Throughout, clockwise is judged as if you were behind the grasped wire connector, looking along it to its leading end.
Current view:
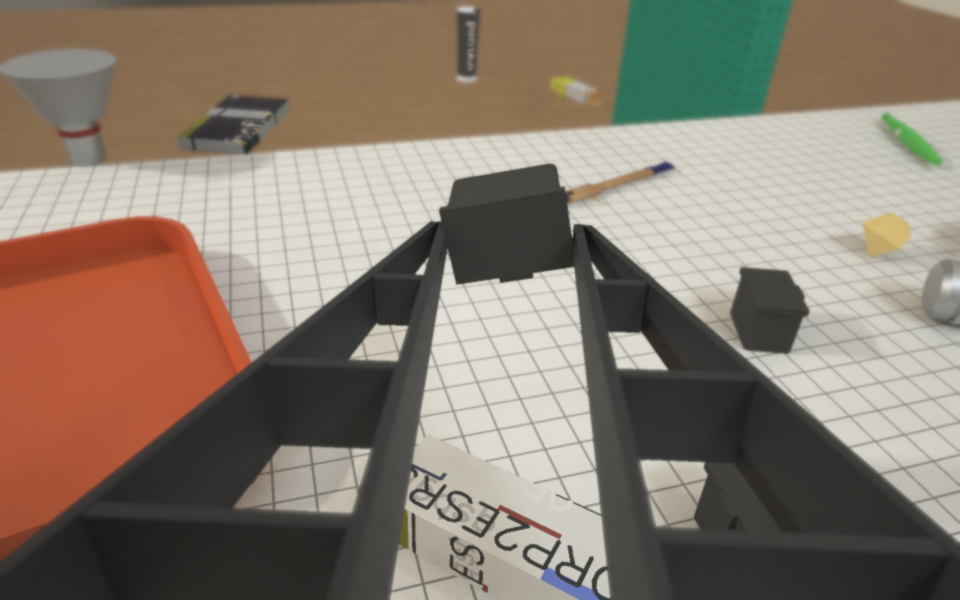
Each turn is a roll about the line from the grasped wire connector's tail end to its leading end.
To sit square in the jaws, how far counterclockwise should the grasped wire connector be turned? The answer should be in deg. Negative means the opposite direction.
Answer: -11
